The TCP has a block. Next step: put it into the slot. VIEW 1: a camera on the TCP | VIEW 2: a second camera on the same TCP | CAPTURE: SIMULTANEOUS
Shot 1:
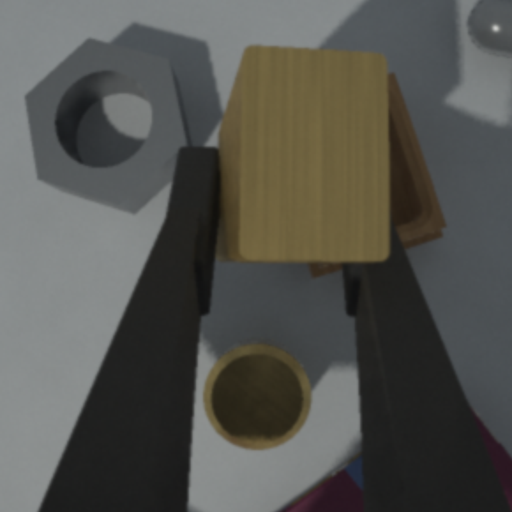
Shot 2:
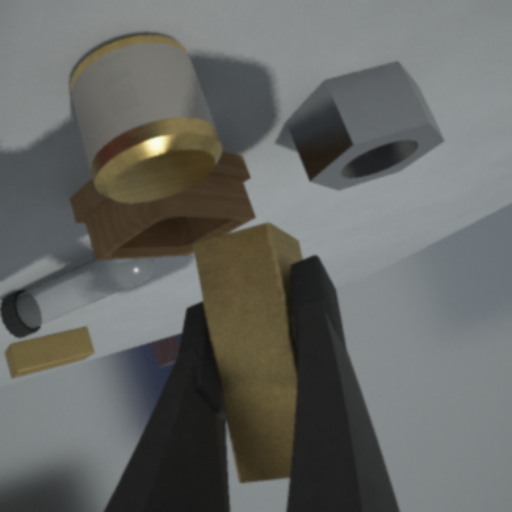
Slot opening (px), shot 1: (360,166)
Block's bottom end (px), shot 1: (263,195)
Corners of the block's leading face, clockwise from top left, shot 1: (218,128), (309,131), (308,263), (215,262)
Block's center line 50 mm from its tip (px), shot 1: (304,162)
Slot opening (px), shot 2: (178,237)
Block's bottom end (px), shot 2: (249,242)
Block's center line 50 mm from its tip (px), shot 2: (286,430)
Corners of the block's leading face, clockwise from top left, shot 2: (191,244), (268,221), (299,241), (234,258)
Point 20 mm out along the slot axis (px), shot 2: (198,300)
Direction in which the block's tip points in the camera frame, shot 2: [-0.19, -0.98, 0.09]
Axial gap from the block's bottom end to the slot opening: 12.2 mm
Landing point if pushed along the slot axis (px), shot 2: (235,200)
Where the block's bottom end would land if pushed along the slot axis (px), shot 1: (263,203)
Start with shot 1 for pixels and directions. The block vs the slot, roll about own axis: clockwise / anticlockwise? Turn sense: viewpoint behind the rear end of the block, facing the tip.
Clockwise
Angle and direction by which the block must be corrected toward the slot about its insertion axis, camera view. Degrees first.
18° counterclockwise
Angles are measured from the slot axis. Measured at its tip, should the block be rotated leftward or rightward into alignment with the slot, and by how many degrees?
Rightward, 7°
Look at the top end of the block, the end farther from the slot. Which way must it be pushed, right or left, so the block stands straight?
Left
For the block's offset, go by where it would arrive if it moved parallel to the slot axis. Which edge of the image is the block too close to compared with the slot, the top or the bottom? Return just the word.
bottom
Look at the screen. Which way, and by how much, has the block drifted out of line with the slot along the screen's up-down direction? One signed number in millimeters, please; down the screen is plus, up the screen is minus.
+8.9 mm
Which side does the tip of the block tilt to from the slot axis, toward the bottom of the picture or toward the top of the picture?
Up
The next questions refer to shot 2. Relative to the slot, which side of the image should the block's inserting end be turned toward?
Left
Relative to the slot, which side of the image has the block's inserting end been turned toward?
Right
